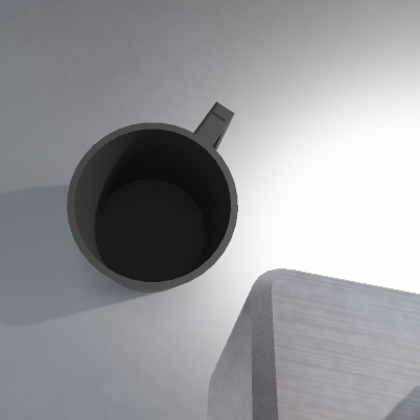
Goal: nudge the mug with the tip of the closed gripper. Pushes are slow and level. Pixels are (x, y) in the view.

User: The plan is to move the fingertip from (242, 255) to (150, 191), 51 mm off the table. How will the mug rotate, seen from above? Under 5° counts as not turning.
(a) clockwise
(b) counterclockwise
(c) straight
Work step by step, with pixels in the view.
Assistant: In the view, it goes mostly left.
The center of mass is at (156, 214).
The push's line passes above the center of mass.
Pushing left, above the center of mass, turns it counterclockwise.
Answer: b
